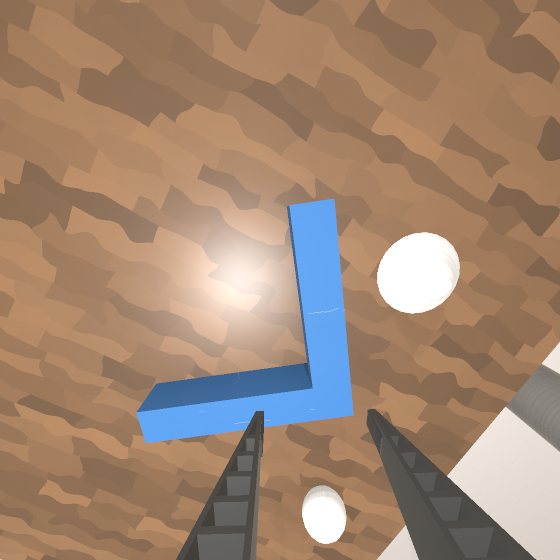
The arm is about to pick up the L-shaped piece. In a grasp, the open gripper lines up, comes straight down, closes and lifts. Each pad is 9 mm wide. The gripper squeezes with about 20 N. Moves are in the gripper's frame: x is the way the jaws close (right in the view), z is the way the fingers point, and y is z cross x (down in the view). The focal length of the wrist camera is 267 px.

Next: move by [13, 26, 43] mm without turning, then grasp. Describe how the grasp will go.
A finger hits the L-shaped piece on the way in.
